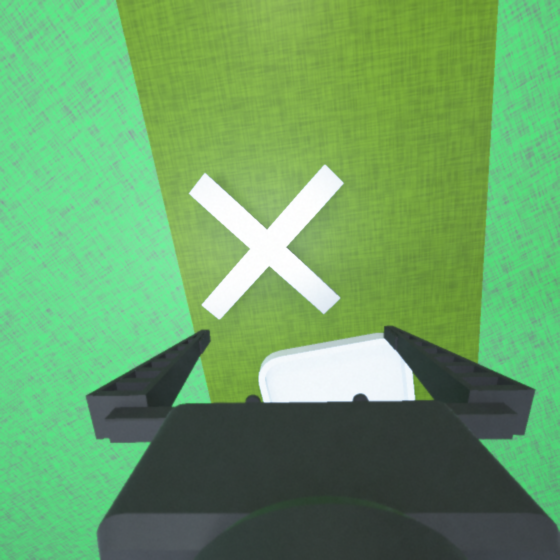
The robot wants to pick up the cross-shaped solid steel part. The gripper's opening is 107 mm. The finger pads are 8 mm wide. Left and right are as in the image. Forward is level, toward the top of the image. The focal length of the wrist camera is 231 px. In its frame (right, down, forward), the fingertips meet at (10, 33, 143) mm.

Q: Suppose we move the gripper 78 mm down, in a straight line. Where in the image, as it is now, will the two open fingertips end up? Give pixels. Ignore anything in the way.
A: (235, 298) and (348, 295)

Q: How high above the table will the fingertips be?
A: 11 mm

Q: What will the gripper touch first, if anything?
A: The cross-shaped solid steel part
